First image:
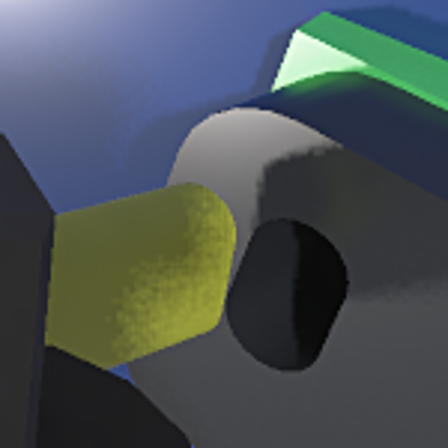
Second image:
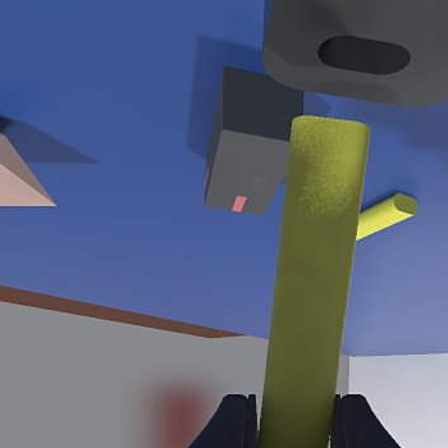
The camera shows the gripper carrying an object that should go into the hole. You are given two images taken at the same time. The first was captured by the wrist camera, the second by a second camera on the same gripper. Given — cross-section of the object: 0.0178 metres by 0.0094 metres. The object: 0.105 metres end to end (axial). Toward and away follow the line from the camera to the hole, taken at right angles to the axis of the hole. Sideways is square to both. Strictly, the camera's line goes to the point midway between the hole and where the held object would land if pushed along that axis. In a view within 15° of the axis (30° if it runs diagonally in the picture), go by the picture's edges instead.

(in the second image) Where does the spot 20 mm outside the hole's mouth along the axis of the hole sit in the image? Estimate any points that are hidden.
[358, 155]
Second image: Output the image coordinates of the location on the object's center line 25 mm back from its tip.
[317, 241]
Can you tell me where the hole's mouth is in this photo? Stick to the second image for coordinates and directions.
[364, 56]
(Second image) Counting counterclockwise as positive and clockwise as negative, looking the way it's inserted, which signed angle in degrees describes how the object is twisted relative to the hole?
11°
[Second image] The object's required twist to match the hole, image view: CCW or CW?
CW
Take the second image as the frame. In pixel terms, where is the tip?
[331, 126]
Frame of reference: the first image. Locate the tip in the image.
[190, 257]
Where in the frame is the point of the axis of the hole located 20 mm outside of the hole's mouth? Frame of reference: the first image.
[195, 351]
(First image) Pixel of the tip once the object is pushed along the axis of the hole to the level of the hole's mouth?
[242, 230]
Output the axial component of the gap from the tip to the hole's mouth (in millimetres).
11.9
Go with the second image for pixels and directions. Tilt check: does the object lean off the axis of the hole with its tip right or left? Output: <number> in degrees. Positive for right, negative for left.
4
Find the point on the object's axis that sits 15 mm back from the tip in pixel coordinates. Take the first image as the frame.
[108, 283]
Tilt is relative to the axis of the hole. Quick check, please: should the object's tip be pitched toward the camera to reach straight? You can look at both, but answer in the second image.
No
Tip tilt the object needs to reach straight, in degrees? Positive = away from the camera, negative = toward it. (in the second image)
+4°
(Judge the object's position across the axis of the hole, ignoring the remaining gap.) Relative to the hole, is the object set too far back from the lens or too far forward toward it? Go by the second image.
Too far back from the lens, 5.4 mm.
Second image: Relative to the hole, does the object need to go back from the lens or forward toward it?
Forward toward the lens, 5.4 mm.
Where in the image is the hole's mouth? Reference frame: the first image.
[284, 295]
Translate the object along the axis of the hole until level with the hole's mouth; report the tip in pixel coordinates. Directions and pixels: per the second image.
[334, 70]
